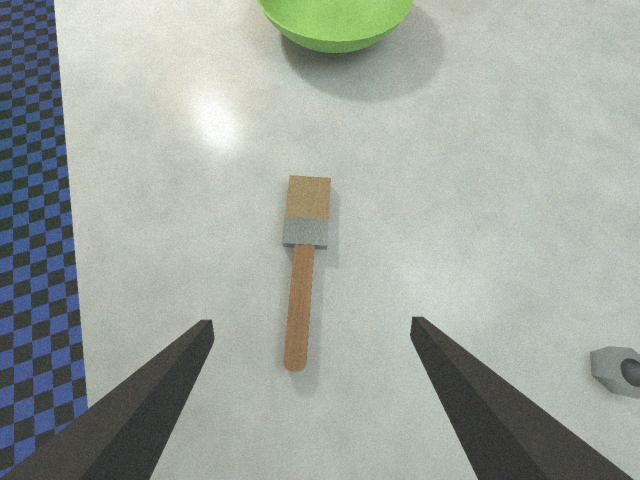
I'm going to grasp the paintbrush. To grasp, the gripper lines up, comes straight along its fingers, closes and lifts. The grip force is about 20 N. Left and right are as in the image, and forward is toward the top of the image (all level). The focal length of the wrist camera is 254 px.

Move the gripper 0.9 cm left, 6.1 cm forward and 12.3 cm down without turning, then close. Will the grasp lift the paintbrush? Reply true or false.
true

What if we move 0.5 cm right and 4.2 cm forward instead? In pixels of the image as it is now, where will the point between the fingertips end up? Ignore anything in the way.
[325, 222]

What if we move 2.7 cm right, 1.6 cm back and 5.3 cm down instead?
[361, 357]

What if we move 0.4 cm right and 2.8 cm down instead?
[322, 326]

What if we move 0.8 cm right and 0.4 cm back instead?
[335, 338]

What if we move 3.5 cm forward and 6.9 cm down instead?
[313, 271]

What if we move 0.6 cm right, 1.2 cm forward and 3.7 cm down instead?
[324, 302]

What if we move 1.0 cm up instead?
[313, 327]
